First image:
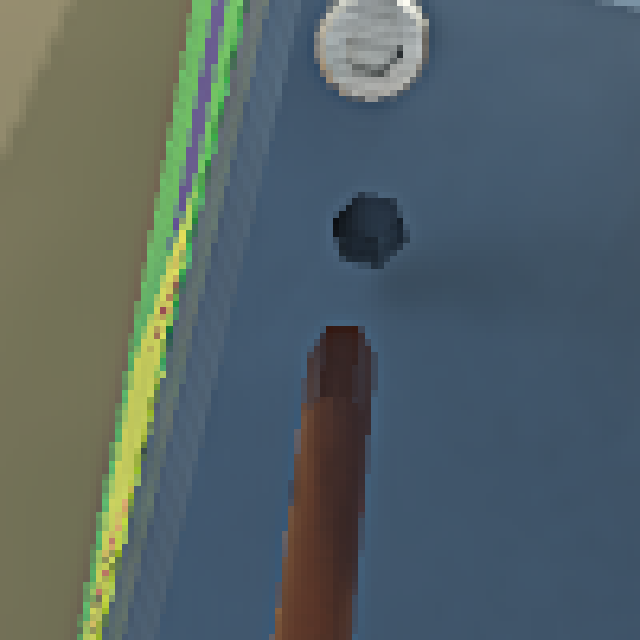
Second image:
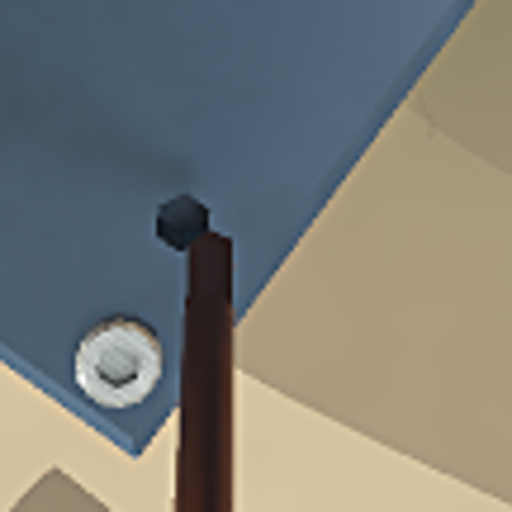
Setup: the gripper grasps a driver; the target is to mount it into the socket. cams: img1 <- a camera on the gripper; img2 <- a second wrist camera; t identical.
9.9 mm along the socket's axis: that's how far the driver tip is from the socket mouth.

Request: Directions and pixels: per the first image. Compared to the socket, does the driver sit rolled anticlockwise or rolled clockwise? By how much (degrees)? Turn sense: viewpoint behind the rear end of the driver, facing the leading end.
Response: 11° anticlockwise
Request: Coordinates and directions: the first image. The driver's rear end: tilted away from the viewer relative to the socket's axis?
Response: no
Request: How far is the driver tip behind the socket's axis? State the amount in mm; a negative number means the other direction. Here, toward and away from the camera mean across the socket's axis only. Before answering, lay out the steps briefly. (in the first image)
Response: The first image: leading end at [342, 355], socket at [369, 230]
The second image: leading end at [211, 252], socket at [182, 222]
Let g be the gap along the axis, d the offset away from the first image's camera, and s the offset to the right in the first image
s ≈ -1.7 mm
In the first image it looks 5.4 mm out along the axis: 0.37 g + 0.93 d + 0.01 s = 5.4
In the second image it looks 1.6 mm out along the axis: 0.31 g - 0.93 d - 0.21 s = 1.6
Solving: g = 9.8 mm, d = 1.9 mm
Final answer: 1.9
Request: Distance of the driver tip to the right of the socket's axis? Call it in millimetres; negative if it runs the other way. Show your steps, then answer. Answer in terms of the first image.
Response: Leading end at [342, 355], socket at [369, 230]
Gap along the axis ≈ 9.9 mm
Pushed straight in, it lands at [337, 272]
Its miss has a component of 34.0 px to the left
Scale that way ≈ 19.71 px/mm
Offset = 34.0 / 19.71 = 1.7 mm
Final answer: -1.7
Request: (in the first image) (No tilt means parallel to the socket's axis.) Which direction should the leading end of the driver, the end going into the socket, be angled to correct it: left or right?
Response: left
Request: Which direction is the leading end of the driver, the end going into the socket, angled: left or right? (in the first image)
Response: right
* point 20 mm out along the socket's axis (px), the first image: [381, 402]
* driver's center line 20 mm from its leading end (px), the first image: [325, 519]
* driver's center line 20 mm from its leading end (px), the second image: [206, 395]
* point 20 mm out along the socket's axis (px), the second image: [167, 328]
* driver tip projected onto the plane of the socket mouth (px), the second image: [216, 203]
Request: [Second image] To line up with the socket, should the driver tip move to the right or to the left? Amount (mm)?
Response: 2.1 mm left
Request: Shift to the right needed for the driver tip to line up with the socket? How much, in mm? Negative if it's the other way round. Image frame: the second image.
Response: -2.1
